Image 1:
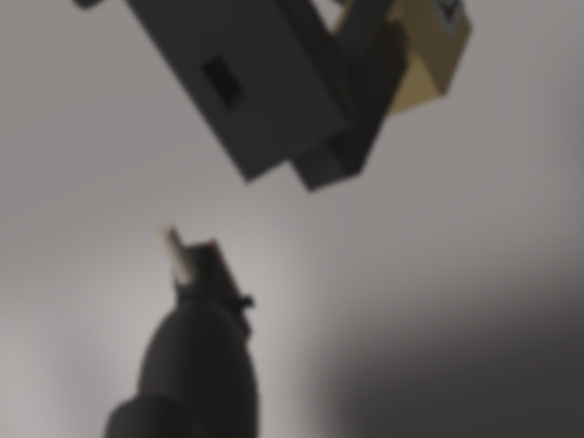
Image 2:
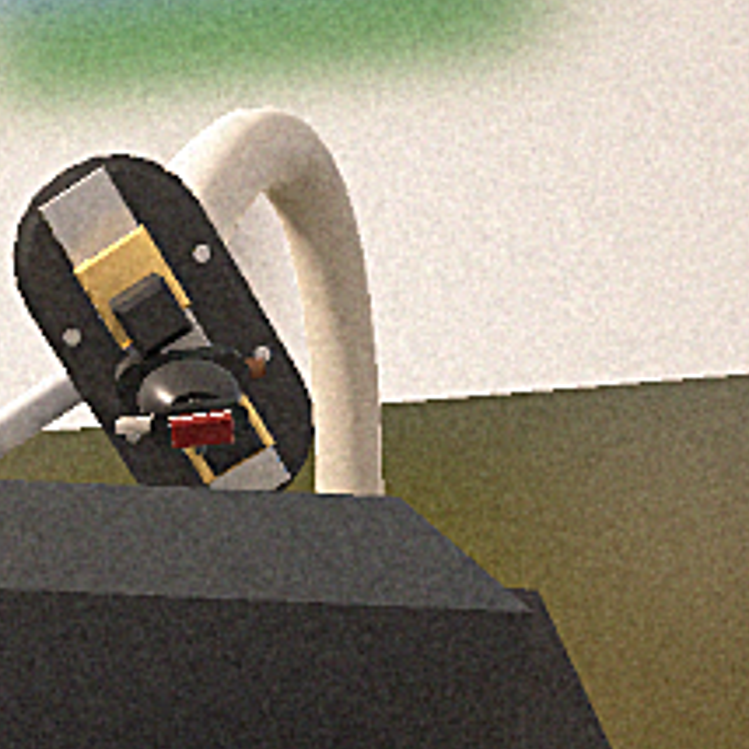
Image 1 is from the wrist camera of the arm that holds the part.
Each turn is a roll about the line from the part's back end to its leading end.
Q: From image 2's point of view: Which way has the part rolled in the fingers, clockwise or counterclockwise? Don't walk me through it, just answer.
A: clockwise
